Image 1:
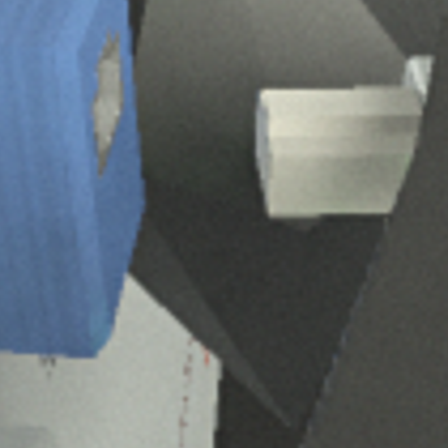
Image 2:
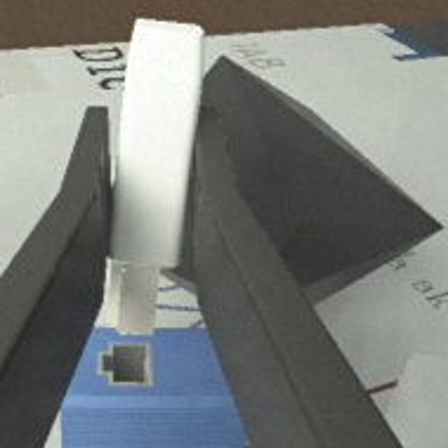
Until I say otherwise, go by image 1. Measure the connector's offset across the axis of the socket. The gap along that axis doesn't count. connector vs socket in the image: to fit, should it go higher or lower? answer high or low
high
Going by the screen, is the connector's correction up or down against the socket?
The correction is up on the screen.
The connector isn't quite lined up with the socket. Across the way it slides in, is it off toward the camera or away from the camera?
toward
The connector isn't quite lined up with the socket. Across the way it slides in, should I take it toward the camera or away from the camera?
away
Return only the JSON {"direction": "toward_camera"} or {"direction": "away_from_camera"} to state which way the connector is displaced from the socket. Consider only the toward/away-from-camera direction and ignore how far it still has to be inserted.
{"direction": "toward_camera"}
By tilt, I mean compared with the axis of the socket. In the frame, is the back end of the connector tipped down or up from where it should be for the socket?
up
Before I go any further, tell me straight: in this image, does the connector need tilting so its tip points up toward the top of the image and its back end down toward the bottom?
Yes
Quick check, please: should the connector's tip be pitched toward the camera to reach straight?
No
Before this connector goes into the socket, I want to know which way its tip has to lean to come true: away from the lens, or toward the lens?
Away from the lens
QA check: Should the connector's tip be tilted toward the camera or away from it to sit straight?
The tip should be tilted 12° away from the camera.
